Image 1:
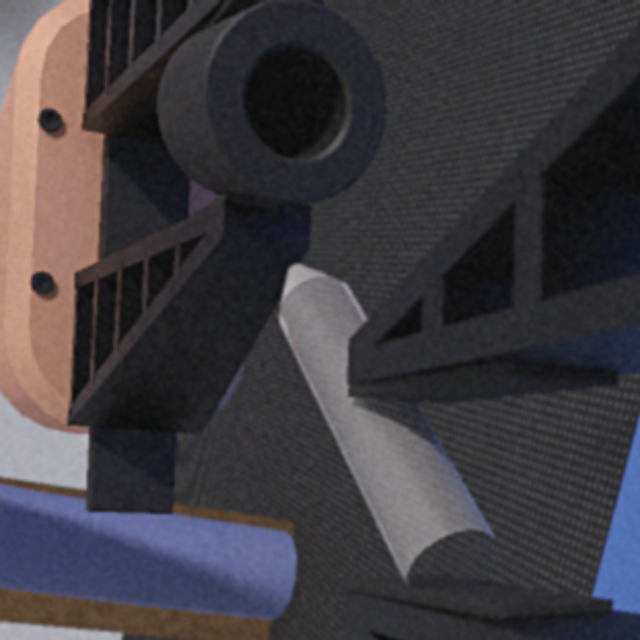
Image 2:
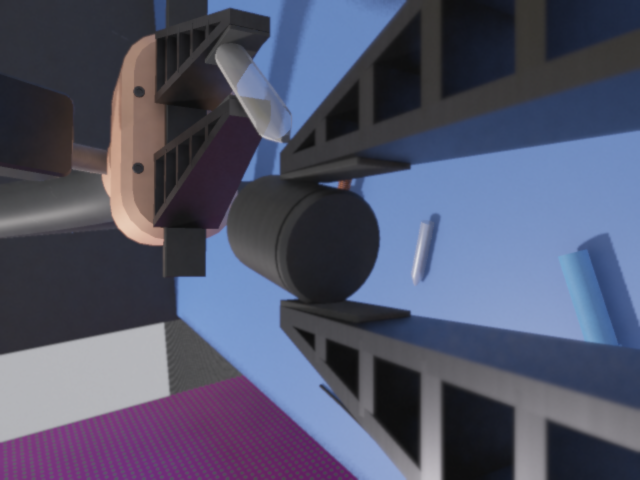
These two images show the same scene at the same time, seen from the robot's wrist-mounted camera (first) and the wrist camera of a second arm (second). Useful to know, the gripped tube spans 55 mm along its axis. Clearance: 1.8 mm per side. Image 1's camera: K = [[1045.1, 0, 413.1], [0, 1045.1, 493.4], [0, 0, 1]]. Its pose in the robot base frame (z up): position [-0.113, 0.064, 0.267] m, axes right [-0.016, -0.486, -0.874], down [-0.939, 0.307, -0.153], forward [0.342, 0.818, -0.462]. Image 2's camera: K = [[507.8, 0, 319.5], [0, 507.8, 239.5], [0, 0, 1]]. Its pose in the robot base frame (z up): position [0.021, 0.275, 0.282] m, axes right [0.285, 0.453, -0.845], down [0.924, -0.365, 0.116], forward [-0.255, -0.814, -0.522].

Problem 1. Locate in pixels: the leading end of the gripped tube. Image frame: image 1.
(296, 272)
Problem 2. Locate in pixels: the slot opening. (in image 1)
(298, 103)
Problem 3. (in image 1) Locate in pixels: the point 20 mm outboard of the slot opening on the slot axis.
(355, 93)
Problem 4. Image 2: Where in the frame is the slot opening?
(272, 224)
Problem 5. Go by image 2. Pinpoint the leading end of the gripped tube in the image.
(285, 139)
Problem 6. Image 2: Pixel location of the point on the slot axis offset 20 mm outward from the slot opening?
(240, 211)
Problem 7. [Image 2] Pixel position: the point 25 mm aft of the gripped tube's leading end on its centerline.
(257, 96)
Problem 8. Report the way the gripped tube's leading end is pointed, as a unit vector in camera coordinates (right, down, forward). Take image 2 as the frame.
[0.37, 0.63, -0.69]
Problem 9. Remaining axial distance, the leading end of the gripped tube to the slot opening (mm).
1.5 mm
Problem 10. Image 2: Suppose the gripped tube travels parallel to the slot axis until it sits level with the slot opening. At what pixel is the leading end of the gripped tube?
(288, 139)
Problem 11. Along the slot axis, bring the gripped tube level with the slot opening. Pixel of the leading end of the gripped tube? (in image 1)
(293, 271)
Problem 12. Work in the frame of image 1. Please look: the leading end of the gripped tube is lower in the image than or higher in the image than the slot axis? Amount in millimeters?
21.4 mm lower
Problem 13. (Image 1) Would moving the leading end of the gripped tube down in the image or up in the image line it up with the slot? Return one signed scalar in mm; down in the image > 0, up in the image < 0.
-21.4
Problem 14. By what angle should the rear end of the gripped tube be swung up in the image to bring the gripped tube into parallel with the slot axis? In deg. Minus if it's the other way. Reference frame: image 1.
27
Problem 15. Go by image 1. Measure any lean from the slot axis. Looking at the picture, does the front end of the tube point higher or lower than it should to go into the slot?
higher
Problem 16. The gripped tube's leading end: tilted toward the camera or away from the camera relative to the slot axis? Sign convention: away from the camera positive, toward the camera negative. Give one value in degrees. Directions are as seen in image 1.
0
